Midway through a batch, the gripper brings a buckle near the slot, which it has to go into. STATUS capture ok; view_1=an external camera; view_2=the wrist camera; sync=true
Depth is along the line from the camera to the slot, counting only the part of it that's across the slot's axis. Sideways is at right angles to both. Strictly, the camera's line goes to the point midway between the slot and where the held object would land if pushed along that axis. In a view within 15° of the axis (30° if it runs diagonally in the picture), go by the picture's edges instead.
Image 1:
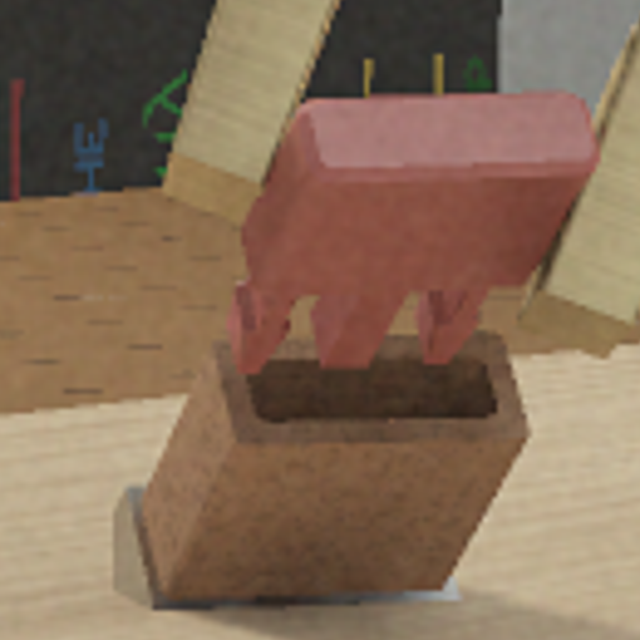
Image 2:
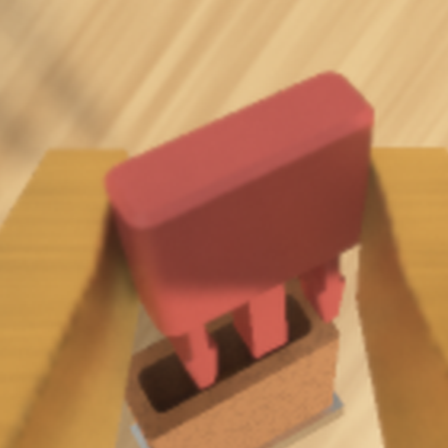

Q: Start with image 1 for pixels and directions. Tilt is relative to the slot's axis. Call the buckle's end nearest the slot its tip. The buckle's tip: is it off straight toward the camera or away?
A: Away, by 6°.

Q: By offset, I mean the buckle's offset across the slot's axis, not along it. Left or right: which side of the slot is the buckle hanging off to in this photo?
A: left

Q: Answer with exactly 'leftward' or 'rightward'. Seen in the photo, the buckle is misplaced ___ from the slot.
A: leftward

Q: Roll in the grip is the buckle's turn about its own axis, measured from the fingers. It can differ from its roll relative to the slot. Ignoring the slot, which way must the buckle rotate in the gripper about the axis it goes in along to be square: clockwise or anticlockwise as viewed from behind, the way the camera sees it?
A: clockwise

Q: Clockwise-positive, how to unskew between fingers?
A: +29°

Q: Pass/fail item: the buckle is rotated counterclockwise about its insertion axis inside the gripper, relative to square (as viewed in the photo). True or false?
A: True
